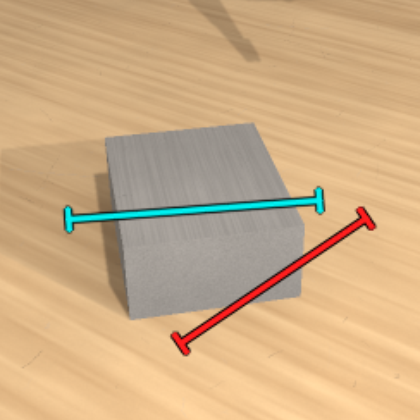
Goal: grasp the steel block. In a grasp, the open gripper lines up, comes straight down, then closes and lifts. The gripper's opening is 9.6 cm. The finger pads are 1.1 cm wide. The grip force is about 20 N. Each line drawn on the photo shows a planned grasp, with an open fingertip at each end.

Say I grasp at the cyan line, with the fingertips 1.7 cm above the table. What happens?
It's held firmly, and lifts cleanly.
